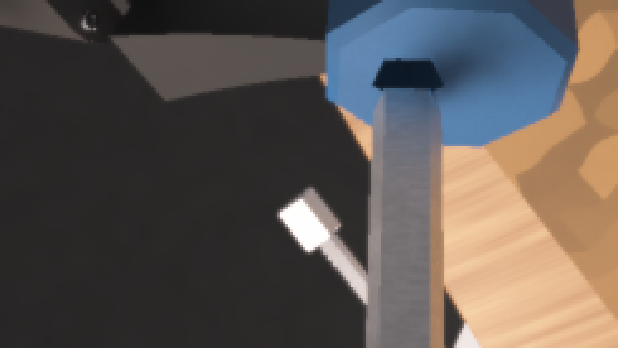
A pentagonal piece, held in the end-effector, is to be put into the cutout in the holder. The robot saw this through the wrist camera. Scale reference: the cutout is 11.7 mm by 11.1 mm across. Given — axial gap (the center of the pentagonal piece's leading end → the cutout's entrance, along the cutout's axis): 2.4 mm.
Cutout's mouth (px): [407, 78]
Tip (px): [407, 103]
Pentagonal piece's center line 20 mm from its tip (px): [406, 212]
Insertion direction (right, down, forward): [0.00, -0.86, 0.50]
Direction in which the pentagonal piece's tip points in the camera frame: [0.00, -0.86, 0.50]
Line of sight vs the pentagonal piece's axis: 53 deg
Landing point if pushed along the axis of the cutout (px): [407, 91]
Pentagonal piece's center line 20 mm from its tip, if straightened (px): [406, 212]
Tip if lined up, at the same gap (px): [407, 90]
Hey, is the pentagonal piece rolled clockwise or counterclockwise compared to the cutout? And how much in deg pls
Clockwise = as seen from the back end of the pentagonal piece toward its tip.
0 deg
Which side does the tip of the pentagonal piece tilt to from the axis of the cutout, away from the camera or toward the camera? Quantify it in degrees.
0 deg
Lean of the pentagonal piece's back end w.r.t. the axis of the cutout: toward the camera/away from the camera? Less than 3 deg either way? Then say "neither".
neither
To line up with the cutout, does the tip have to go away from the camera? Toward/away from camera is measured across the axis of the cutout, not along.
No
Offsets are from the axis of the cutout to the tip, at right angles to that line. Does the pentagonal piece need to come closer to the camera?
Yes.
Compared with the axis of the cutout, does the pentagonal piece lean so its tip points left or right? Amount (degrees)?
0 deg
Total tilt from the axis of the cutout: 0 deg
